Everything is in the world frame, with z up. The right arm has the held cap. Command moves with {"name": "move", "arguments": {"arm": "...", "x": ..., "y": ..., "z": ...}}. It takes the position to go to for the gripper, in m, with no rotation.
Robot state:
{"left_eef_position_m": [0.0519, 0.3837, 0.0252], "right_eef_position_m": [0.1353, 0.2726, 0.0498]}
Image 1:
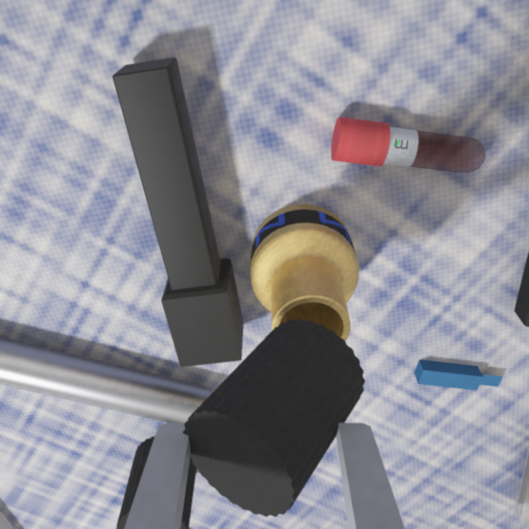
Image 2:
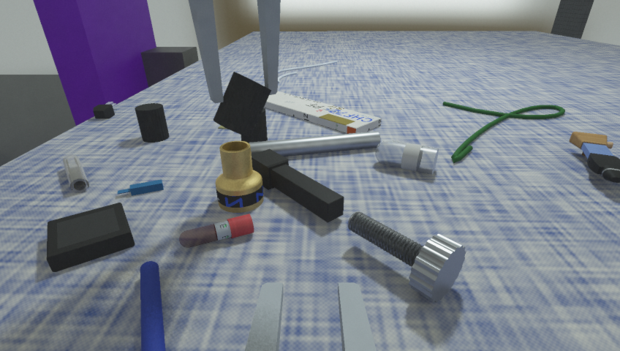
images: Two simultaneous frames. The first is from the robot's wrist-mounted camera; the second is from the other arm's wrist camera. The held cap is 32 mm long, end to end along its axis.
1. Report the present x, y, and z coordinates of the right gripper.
[0.1353, 0.2726, 0.0498]
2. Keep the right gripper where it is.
{"name": "move", "arguments": {"arm": "right", "x": 0.1353, "y": 0.2726, "z": 0.0498}}
